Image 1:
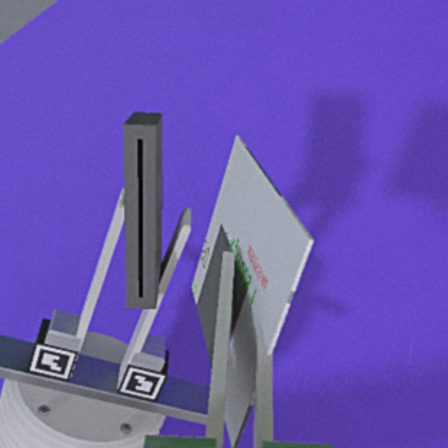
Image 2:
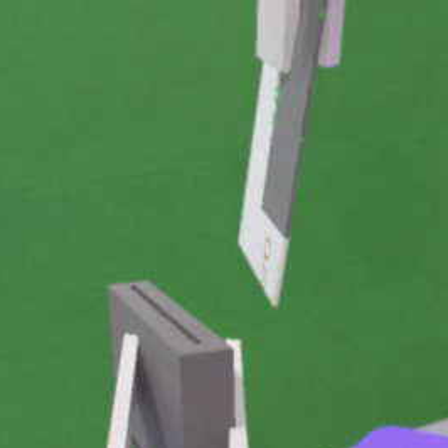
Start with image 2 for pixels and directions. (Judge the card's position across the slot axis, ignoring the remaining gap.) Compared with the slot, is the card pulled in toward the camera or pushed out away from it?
Pushed out
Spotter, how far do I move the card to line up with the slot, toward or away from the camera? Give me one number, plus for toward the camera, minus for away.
+12 mm
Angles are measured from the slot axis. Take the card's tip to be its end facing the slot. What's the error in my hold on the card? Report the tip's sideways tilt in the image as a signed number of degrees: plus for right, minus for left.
-8.5°
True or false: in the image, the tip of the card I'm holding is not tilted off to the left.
False
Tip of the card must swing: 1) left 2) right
2
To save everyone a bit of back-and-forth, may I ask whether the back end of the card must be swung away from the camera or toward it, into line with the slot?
Away
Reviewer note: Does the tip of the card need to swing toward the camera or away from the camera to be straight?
The tip needs to swing 3.2° toward the camera.
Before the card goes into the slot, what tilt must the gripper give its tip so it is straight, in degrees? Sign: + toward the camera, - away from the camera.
+3.2°
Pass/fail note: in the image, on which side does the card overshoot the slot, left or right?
Right
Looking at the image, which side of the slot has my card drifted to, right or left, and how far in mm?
Right, 22 mm
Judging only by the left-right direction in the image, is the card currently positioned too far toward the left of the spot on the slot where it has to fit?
No
